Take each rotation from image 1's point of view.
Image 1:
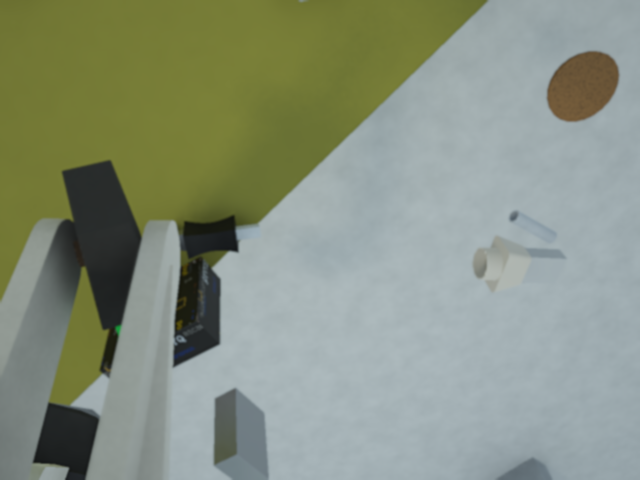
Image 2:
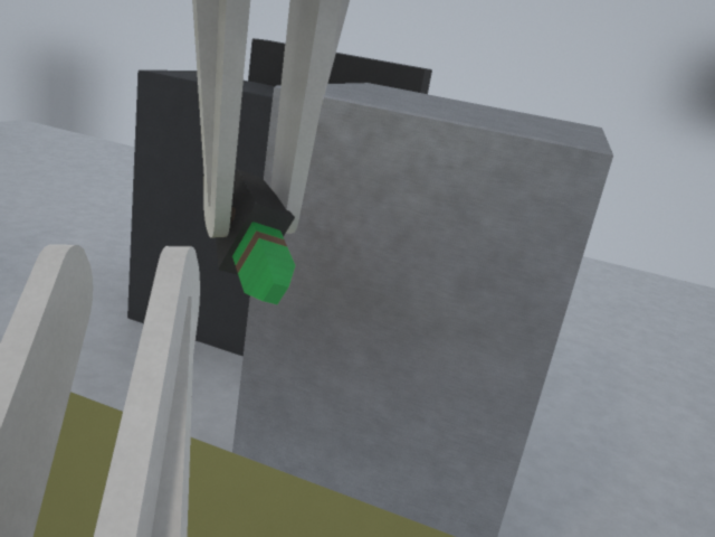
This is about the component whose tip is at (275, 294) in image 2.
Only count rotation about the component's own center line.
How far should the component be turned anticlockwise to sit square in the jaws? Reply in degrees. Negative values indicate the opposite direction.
-22
